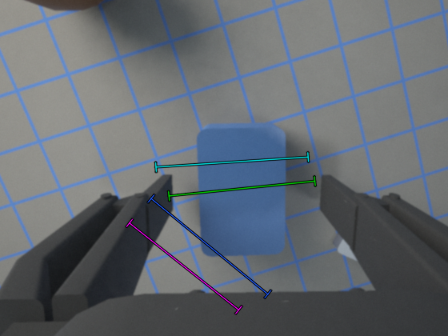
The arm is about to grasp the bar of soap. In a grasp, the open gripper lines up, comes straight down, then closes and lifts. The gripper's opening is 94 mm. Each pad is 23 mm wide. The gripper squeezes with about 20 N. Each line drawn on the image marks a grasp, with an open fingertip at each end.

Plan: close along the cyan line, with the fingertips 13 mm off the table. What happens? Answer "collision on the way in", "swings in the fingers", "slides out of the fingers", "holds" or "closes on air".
holds
